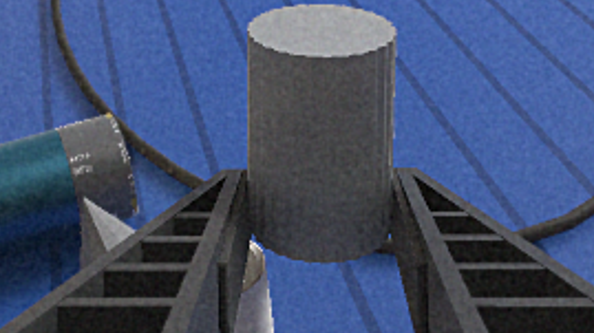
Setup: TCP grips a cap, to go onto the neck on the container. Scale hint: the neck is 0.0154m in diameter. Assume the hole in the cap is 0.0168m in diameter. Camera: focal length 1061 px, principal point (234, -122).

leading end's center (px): (319, 223)
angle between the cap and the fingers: 75 degrees
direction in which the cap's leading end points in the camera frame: [0.01, 0.98, 0.22]

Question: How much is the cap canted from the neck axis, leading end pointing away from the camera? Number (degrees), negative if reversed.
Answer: -5
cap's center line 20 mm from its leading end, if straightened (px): (307, 105)
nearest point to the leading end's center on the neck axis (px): (210, 228)
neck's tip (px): (214, 264)
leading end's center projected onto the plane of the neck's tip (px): (322, 259)

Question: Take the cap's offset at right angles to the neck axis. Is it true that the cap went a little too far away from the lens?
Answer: No
